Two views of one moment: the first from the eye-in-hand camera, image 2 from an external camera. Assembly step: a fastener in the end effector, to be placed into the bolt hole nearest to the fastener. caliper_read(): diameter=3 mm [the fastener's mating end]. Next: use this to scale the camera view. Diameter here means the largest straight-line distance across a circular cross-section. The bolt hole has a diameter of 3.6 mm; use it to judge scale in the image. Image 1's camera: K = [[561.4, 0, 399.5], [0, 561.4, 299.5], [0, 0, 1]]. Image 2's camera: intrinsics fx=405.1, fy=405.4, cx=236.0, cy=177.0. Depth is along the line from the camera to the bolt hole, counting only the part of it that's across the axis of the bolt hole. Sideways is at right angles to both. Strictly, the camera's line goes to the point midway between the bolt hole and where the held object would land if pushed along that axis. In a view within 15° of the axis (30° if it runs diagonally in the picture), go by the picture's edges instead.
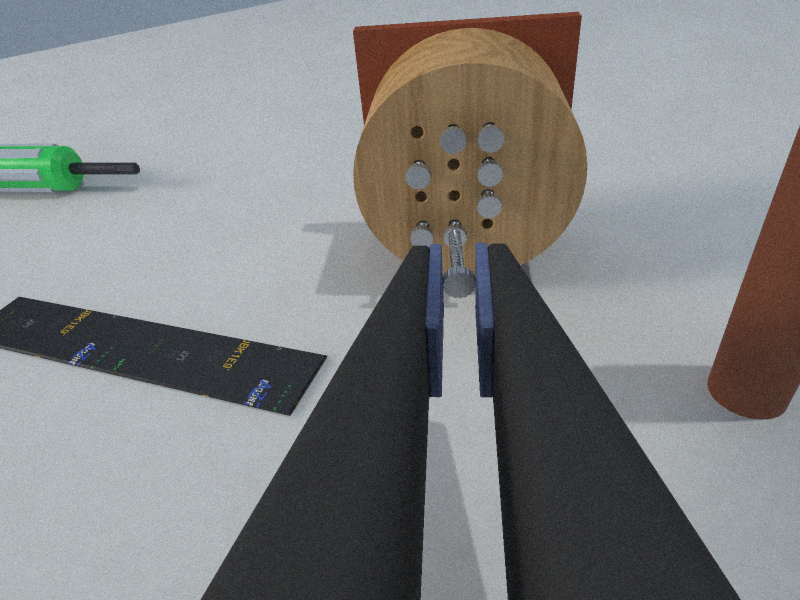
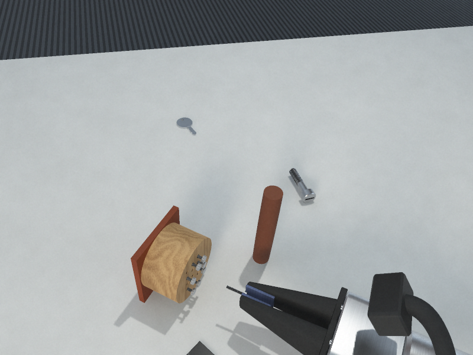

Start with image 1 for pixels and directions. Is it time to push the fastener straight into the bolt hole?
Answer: No. Swing the fastener's rear end 3° left and 2° to the near side, pivoting on its leading end. Move the fastener 0.9 mm to the near side. Then guide it straight in.
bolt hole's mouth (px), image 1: (453, 164)
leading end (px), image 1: (454, 233)
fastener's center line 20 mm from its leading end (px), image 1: (459, 284)
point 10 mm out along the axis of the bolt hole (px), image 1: (453, 180)
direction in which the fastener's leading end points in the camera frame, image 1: [0.02, -0.64, 0.77]
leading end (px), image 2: (226, 286)
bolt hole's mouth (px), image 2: (192, 269)
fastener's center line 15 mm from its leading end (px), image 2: (241, 293)
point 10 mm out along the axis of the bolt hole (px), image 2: (201, 274)
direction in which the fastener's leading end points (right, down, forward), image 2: [-0.91, -0.35, 0.20]
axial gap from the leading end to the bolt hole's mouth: 37.2 mm
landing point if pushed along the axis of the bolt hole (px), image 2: (192, 270)
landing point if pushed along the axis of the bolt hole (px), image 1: (453, 167)
